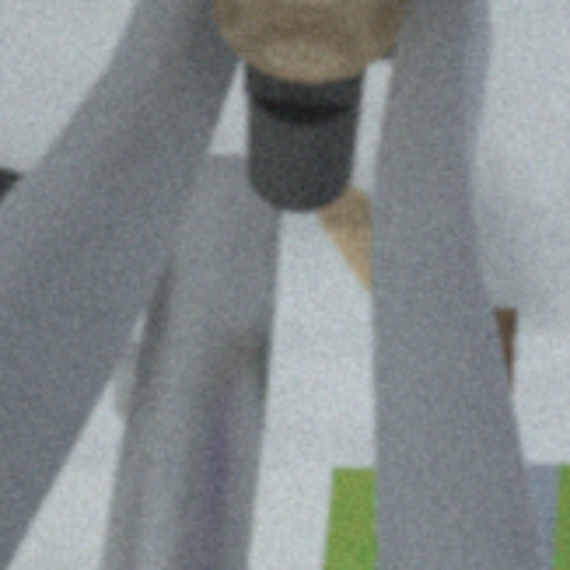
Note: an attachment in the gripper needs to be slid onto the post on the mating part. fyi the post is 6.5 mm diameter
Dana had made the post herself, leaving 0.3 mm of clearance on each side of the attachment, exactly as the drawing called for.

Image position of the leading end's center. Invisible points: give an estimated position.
(300,167)

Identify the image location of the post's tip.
(344,209)

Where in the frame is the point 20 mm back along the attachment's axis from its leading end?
(306,72)

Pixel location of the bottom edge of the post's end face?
(342,230)

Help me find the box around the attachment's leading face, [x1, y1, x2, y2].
[246, 120, 353, 214]

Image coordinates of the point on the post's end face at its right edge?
(365,209)

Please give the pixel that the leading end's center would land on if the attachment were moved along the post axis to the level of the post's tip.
(343,233)

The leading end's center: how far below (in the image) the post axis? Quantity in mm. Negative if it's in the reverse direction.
3

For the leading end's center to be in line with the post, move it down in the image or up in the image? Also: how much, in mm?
3 mm up

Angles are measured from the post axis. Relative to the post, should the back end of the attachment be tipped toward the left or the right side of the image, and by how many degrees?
Toward the left side, 13 degrees

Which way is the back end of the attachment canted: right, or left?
It's canted right.

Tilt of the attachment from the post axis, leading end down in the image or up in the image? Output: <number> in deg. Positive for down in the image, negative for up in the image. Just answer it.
8

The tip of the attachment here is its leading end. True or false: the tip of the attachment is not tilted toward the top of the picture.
True

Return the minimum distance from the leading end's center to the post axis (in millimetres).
3
